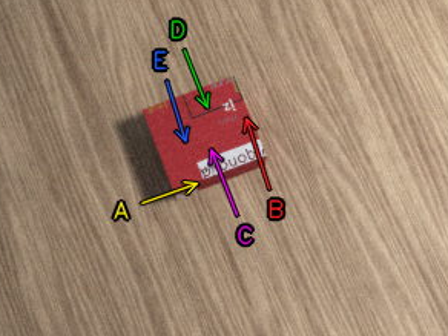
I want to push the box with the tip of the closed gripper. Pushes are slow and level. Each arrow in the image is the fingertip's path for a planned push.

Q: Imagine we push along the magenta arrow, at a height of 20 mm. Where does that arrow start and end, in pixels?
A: From (237, 215) to (211, 150)

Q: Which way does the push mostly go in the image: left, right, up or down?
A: up

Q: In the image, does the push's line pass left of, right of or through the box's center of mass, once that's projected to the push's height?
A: Through it

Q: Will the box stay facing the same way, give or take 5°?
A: Yes
